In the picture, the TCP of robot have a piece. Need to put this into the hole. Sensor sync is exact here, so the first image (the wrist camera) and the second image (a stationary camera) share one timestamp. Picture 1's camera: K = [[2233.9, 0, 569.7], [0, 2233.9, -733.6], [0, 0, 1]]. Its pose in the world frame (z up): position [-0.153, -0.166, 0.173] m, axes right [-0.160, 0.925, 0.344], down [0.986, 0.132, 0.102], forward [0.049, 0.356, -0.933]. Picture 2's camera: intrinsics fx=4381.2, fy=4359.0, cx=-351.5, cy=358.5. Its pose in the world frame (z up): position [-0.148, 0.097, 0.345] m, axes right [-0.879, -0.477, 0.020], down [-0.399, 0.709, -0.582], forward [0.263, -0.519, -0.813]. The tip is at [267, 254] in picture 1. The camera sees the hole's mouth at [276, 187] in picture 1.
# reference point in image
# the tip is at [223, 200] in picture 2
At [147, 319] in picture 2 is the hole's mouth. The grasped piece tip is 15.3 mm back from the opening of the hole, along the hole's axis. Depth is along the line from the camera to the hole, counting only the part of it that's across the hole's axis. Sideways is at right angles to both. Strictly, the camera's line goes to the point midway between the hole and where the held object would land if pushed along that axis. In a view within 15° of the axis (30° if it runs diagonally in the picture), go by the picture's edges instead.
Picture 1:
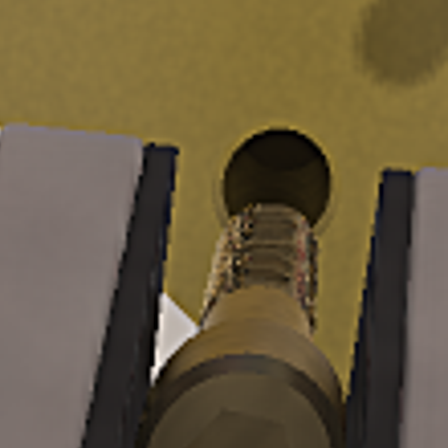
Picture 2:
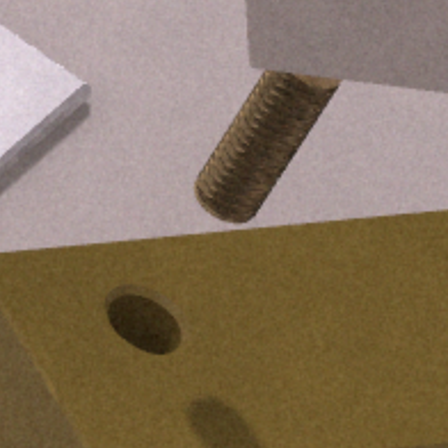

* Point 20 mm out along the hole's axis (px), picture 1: [264, 277]
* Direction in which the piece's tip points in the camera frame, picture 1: [-0.10, 0.16, 0.98]
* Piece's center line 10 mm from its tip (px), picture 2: [275, 118]
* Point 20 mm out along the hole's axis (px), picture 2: [248, 162]
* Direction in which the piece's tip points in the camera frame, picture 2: [-0.35, 0.66, 0.67]
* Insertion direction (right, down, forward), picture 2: [-0.34, 0.66, 0.67]
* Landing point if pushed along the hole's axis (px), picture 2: [147, 319]
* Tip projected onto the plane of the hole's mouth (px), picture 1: [276, 188]
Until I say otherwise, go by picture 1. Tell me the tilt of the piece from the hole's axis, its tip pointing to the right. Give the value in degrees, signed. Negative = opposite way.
0
